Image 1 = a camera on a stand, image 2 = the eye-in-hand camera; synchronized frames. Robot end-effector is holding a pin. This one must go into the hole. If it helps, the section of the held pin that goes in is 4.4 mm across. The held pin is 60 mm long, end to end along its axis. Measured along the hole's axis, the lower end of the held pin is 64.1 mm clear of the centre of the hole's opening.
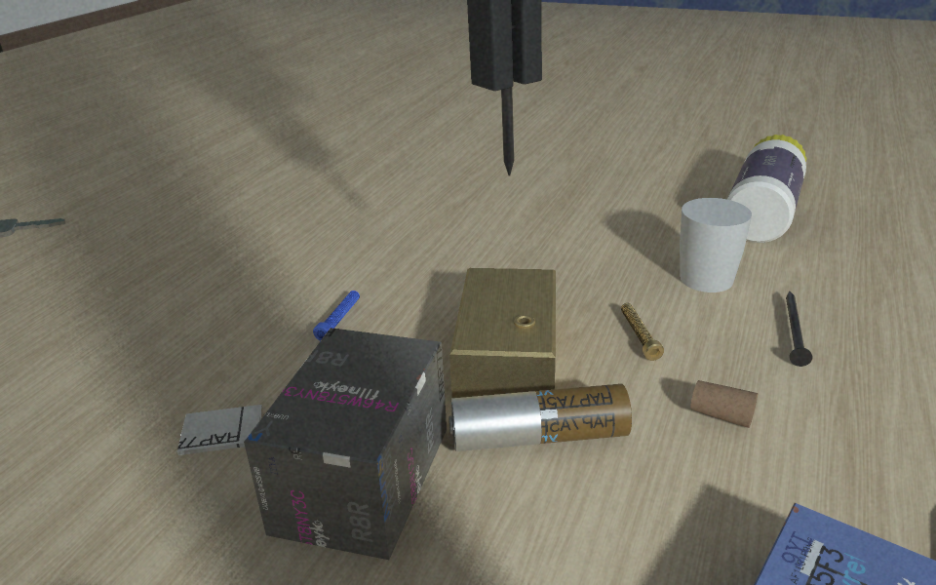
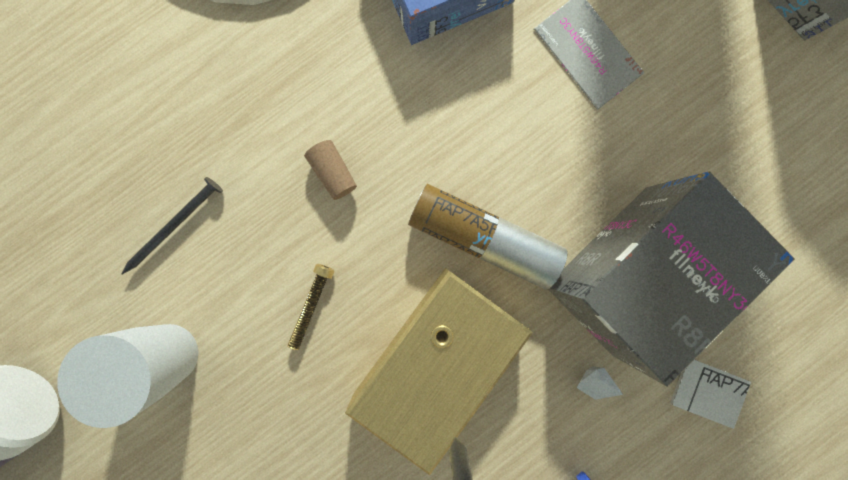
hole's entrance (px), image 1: (524, 319)
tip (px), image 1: (509, 175)
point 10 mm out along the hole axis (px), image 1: (524, 300)
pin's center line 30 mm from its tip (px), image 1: (507, 103)
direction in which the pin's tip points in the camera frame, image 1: [0.05, 0.87, 0.48]
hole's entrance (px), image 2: (442, 337)
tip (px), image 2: (455, 438)
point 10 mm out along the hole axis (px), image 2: (443, 342)
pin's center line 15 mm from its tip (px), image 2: (461, 472)
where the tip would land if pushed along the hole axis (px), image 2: (441, 366)
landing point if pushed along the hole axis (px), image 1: (509, 307)
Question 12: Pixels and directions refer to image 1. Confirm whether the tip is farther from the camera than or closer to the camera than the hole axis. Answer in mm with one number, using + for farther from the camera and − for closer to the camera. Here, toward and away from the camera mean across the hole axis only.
10.1
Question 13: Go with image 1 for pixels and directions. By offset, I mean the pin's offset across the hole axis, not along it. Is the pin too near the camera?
No
